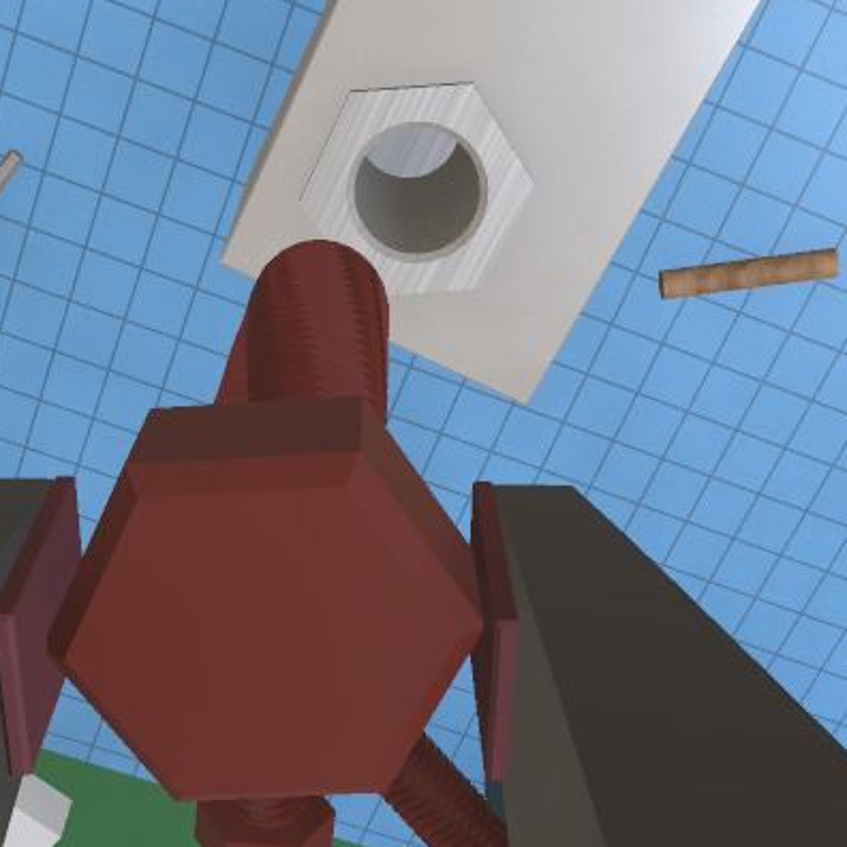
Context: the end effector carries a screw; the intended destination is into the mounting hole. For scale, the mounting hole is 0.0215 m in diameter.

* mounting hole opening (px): (417, 193)
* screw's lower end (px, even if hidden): (320, 304)
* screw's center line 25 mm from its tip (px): (311, 358)
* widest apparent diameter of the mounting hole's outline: 128 px
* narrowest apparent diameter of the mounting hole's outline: 125 px
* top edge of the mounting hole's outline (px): (418, 129)
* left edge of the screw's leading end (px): (257, 304)
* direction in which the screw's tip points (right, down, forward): [0.02, -0.41, 0.91]
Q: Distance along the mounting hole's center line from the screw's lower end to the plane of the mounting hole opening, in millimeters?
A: Can't tell exactly when looking along the axis: probably 29 to 55 mm. A side view would help.
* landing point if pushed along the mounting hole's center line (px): (328, 228)
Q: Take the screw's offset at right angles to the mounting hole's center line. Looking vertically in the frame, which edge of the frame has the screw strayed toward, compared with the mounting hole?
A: The bottom edge
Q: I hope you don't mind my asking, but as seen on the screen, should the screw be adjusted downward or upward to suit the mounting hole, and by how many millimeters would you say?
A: Upward, 5.9 mm
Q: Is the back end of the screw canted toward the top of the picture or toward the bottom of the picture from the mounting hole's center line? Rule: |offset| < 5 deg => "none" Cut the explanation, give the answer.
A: none
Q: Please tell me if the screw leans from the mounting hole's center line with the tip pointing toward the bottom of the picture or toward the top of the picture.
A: down
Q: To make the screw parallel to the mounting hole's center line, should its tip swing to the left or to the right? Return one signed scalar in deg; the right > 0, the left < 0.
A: -1
